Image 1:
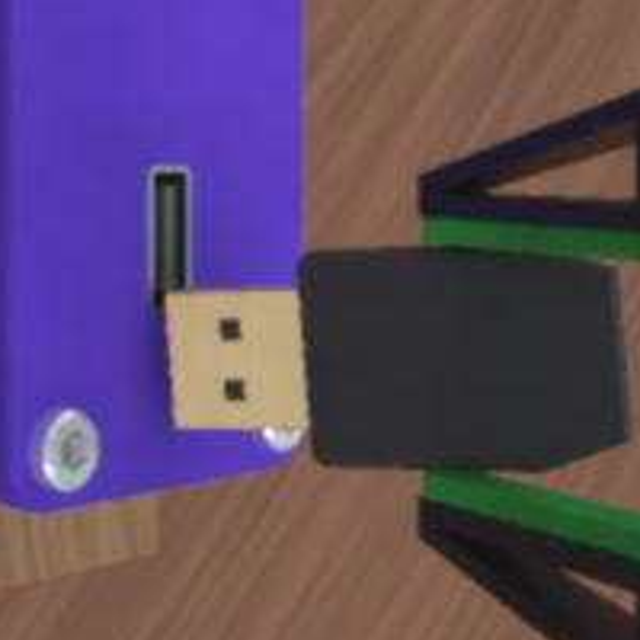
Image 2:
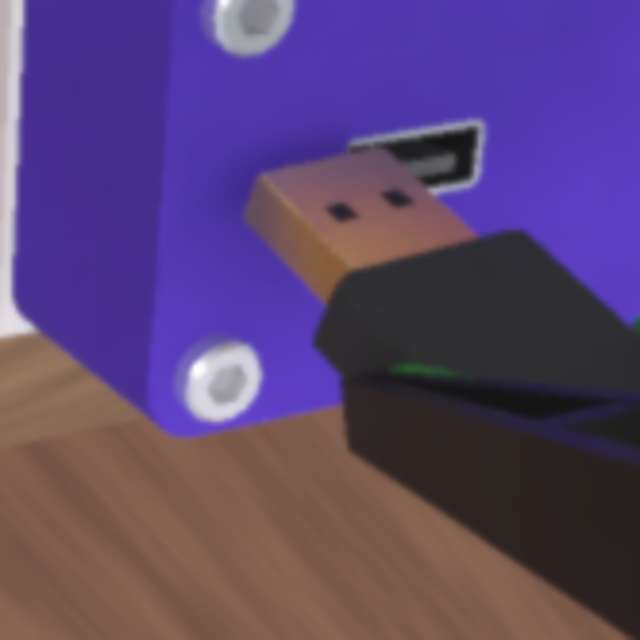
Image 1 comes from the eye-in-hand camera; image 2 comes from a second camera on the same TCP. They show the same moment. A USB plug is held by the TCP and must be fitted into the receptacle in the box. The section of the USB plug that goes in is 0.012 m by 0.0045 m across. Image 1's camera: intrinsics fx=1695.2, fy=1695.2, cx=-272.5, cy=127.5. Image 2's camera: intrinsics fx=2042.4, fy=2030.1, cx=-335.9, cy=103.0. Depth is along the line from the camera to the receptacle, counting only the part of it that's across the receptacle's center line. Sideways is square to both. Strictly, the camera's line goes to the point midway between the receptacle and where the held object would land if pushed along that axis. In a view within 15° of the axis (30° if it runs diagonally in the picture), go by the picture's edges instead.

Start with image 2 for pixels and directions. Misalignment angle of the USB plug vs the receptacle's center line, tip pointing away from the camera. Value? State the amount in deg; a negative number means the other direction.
-14
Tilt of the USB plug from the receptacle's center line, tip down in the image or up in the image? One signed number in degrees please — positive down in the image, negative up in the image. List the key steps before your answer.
Tip at (311, 180)
20 mm back along its center line: (493, 360)
If it were straight, that would be at (498, 282)
The difference has a component of 73.7 px down in the image
At about 14.75 px/mm, that's 73.7 / 14.75 = 5.0 mm
Its back end leans asin(5.0 / 20) = 14° that way, so its tip points up in the image
Answer: -14
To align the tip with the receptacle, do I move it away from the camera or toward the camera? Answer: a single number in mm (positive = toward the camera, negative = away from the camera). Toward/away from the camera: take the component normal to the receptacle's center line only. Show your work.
Image 2: tip at (311, 180), receptacle at (412, 163)
Image 1: tip at (176, 358), receptacle at (169, 239)
Let g be the gap along the axis, d the offset away from image 2's camera, and s the offset downward in image 2
s ≈ 4.7 mm
In image 2 it looks -5.8 mm out along the axis: 0.71 g + 0.7 d - 0.01 s = -5.8
In image 1 it looks 10.5 mm across the axis (down is positive): -0.9 d + 0.43 s = 10.5
Solving: g = 1.2 mm, d = -9.4 mm
Answer: -9.4
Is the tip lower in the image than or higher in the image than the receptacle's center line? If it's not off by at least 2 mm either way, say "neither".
lower
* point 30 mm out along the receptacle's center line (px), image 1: (489, 260)
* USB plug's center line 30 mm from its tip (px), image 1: (545, 355)
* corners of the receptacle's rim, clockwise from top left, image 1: (152, 171), (186, 171), (186, 305), (152, 309)
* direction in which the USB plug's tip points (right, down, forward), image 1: [-0.83, 0.08, 0.55]
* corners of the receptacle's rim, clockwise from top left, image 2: (350, 146), (479, 124), (472, 180), (344, 203)
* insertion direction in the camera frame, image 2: [-0.35, -0.31, 0.89]
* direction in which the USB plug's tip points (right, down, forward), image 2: [-0.41, -0.60, 0.69]
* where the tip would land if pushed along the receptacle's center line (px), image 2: (300, 174)
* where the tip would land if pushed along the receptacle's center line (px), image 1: (164, 356)
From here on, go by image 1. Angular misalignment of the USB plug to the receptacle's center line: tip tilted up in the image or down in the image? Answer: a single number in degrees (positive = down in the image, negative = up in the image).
7
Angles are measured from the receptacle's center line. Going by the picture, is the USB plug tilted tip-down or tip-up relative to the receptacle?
tip-down
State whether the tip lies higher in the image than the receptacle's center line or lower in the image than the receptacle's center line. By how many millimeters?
lower, 10.5 mm
